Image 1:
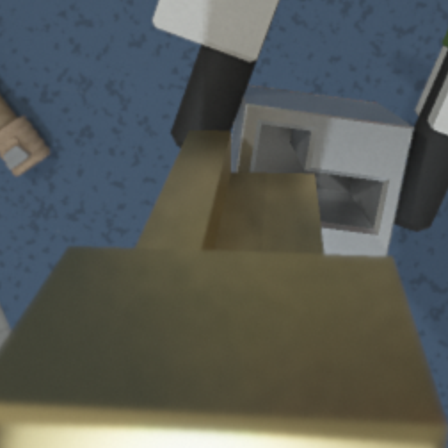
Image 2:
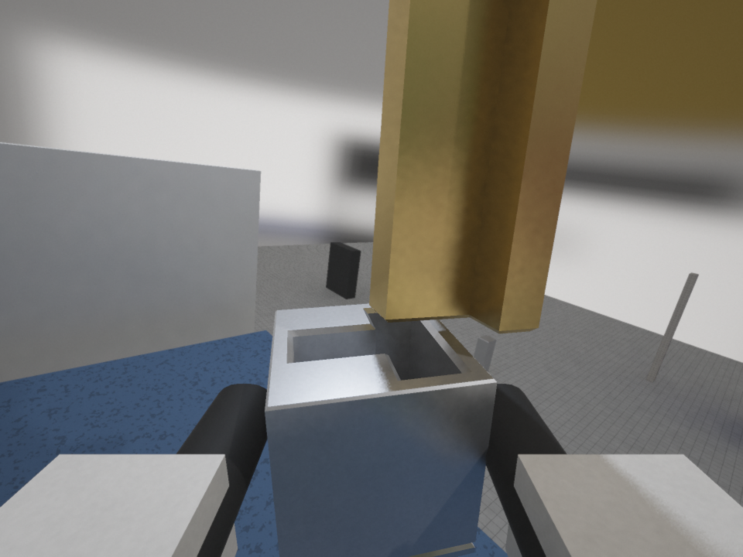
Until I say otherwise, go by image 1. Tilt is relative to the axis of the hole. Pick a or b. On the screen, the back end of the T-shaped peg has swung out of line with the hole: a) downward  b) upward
a
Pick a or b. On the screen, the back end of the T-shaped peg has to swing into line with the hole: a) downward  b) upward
b
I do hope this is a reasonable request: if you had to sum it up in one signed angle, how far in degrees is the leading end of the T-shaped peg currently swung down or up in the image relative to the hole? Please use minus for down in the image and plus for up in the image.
+4°
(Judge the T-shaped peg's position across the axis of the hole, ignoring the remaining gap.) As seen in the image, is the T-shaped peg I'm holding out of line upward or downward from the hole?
upward
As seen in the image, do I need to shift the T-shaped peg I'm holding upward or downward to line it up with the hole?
downward
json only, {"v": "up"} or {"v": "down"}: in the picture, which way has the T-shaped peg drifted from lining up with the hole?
{"v": "up"}
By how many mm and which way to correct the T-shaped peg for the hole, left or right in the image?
13.6 mm right
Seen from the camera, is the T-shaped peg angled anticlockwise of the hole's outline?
Yes
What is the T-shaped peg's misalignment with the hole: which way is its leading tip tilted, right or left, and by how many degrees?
Right, 5 degrees
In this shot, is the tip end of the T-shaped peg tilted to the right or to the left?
It's tilted to the right.
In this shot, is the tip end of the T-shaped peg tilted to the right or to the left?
It's tilted to the right.
